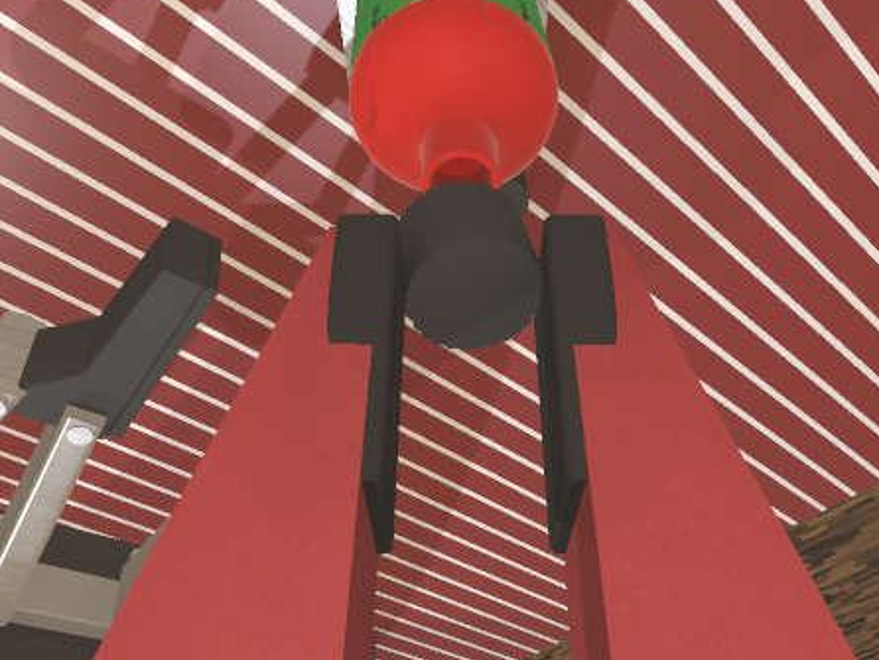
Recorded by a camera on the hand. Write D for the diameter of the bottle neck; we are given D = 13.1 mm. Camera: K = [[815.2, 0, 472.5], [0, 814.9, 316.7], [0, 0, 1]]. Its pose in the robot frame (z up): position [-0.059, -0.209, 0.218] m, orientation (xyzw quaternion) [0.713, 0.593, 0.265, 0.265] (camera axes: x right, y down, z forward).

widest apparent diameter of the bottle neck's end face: 79 px
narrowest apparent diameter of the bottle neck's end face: 65 px
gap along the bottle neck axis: 2.17 cm
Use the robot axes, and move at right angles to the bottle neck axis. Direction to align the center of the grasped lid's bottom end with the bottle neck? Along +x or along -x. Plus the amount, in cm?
0.64 cm +x
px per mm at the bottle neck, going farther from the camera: 5.1
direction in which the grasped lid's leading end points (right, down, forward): [-0.16, -0.62, 0.77]
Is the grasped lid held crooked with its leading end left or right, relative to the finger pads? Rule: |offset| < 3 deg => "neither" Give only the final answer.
left
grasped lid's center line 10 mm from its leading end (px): (471, 278)
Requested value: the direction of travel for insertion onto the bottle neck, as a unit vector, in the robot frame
[0.00, 0.00, -1.00]
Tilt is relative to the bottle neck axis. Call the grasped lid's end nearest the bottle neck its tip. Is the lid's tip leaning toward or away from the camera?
It's leaning away from the camera.
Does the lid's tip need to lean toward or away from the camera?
It needs to lean toward the camera.
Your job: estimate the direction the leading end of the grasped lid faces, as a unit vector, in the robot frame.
[0.07, -0.11, -0.99]
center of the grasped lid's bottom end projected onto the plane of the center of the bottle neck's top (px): (452, 152)
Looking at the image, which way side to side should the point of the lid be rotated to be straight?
Right
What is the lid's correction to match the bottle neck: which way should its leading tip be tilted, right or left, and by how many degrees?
Right, 6 degrees
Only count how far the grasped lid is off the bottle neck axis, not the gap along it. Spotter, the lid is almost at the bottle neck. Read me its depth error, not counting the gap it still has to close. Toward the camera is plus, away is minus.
+6.4 mm
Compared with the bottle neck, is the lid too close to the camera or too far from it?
Too close
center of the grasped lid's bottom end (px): (459, 237)
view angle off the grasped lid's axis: 34 deg
